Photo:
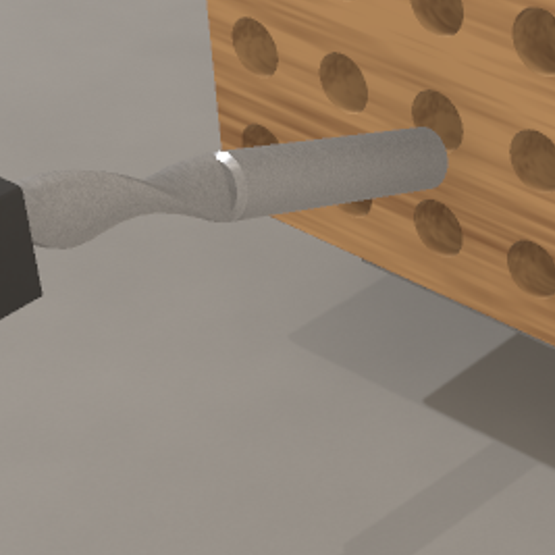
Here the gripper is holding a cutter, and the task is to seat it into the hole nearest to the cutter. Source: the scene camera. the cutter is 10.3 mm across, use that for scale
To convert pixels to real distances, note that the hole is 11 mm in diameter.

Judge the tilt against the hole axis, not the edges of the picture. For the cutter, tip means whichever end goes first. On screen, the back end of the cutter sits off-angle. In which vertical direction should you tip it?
Down
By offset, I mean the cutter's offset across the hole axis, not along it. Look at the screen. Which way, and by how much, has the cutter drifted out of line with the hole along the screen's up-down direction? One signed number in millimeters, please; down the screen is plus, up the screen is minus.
+4.6 mm
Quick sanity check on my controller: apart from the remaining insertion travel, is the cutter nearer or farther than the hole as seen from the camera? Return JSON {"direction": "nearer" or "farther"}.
{"direction": "farther"}
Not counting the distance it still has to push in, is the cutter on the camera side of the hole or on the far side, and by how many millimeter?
On the far side, 1.8 mm.
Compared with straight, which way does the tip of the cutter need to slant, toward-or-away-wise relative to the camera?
Toward the camera
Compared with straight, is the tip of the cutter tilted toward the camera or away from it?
The tip is tilted 4.0° away from the camera.
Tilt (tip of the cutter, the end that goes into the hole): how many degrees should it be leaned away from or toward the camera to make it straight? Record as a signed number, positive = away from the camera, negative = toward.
-4.0°
